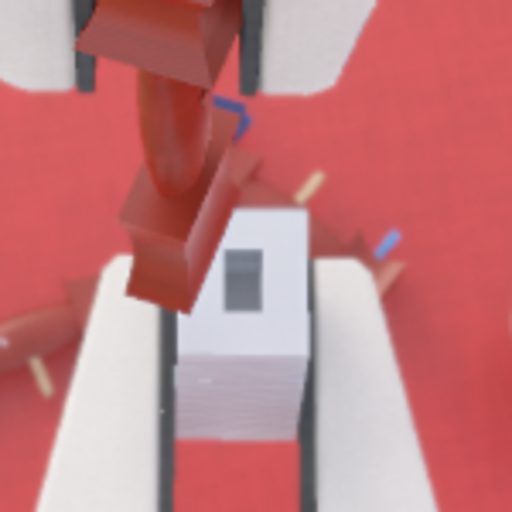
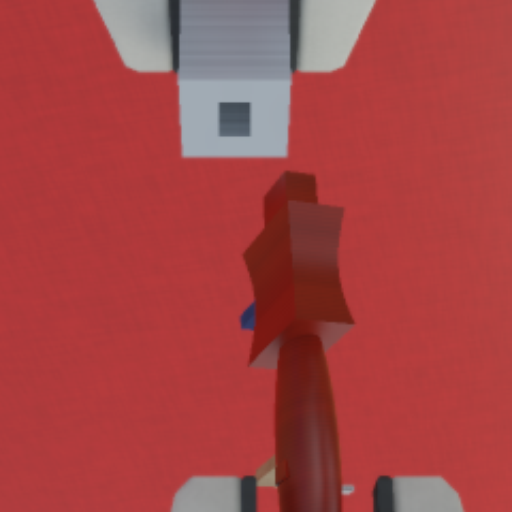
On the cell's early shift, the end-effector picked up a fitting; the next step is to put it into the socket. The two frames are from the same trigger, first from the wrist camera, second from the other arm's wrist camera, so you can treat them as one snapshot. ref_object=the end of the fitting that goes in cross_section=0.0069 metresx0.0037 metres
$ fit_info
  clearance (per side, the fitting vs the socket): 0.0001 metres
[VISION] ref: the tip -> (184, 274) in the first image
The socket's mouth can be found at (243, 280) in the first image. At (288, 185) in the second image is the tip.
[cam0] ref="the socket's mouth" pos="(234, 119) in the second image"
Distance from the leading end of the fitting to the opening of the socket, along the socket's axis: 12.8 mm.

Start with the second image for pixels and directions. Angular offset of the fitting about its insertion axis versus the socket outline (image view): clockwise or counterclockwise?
clockwise

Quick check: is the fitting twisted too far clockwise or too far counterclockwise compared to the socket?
clockwise

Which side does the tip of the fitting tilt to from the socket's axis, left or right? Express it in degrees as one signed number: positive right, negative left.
-2

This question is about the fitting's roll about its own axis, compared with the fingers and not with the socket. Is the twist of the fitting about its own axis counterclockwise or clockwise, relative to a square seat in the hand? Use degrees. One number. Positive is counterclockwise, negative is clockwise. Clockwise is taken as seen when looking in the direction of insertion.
-20

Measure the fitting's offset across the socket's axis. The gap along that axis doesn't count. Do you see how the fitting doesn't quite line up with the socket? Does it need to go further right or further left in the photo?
It needs to go further left.

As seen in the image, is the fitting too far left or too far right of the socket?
Too far right

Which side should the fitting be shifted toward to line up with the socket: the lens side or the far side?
the far side

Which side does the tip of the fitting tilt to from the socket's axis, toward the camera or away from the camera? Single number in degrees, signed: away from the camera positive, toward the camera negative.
-5

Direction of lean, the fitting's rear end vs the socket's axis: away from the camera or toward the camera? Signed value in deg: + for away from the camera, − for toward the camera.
+5

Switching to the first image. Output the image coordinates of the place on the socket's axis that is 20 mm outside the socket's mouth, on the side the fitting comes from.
(251, 192)

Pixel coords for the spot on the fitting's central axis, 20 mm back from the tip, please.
(179, 161)

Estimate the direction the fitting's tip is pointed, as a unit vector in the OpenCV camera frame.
[0.03, 0.55, 0.84]

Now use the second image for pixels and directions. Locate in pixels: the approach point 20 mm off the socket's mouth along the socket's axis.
(234, 264)

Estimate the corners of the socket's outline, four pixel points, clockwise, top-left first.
(218, 102), (251, 102), (250, 136), (218, 136)

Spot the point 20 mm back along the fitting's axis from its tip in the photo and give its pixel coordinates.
(300, 353)

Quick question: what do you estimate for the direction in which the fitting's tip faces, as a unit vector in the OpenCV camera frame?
[-0.04, -0.85, 0.52]

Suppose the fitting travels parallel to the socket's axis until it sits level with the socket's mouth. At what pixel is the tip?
(286, 93)

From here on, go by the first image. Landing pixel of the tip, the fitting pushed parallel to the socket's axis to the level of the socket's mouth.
(182, 327)

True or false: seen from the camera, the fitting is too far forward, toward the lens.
True
